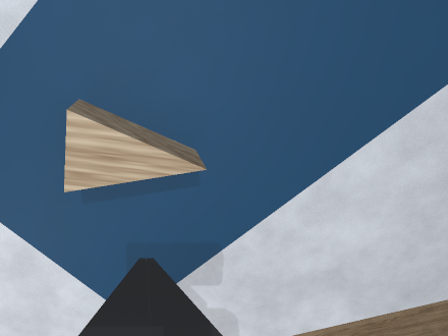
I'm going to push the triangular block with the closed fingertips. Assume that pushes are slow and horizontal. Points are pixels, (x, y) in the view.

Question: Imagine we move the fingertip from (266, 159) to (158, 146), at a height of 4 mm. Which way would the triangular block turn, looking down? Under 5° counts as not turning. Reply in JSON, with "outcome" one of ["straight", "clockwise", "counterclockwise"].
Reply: {"outcome": "straight"}
